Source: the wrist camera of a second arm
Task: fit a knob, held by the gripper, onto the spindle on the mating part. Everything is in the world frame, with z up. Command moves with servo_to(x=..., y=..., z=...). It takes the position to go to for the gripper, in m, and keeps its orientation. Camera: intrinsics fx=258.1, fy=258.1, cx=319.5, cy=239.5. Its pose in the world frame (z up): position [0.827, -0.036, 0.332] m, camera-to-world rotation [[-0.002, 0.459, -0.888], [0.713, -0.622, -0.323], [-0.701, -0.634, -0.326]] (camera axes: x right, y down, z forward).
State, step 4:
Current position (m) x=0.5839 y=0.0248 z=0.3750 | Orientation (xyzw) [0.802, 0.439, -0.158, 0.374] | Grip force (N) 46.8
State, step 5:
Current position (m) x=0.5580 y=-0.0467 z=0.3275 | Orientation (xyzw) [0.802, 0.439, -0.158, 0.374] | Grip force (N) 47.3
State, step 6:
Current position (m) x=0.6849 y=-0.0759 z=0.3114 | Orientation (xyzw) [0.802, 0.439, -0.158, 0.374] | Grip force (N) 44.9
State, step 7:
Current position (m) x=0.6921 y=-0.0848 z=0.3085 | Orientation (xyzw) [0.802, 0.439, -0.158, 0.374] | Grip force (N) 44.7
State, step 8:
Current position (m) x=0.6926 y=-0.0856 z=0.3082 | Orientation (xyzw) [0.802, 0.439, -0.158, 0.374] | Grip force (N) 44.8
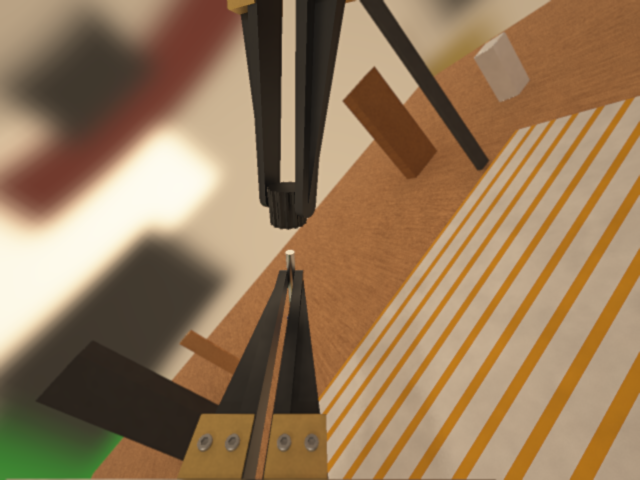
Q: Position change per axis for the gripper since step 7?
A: x=0.0005 y=-0.0008 z=-0.0003

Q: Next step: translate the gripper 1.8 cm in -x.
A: servo_to(x=0.6746, y=-0.0856, z=0.3082)
